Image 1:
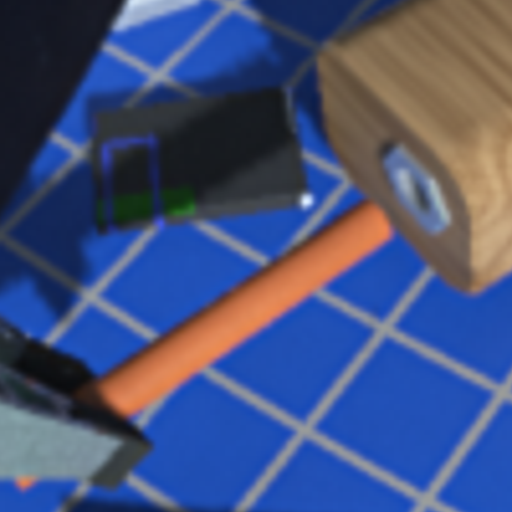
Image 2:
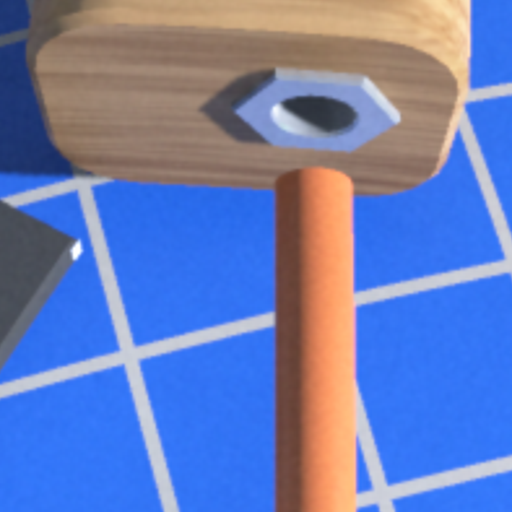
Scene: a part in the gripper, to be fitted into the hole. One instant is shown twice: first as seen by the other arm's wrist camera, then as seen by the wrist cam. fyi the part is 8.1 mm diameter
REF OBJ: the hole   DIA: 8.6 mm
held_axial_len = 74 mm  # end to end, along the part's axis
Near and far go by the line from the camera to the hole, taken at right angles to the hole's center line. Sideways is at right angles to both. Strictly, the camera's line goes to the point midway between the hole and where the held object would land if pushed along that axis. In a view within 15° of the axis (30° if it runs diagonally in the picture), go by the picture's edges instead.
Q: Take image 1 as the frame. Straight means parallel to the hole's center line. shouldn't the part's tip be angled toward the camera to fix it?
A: yes
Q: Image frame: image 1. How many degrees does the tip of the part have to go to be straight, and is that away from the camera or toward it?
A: 2.6°, toward the camera
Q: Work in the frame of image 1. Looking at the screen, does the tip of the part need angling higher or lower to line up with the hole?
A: Lower
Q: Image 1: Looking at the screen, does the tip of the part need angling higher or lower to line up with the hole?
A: Lower
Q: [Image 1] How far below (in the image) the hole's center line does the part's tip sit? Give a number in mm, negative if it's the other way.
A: 0
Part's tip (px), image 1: (375, 218)
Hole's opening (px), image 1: (413, 192)
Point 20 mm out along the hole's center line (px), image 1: (317, 251)
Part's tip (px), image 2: (313, 185)
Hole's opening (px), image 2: (315, 117)
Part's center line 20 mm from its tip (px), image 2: (314, 360)
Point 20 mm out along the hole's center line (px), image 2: (305, 285)
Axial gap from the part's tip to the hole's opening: 8 mm
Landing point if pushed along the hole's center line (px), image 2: (317, 120)
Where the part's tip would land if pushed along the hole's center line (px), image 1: (413, 195)
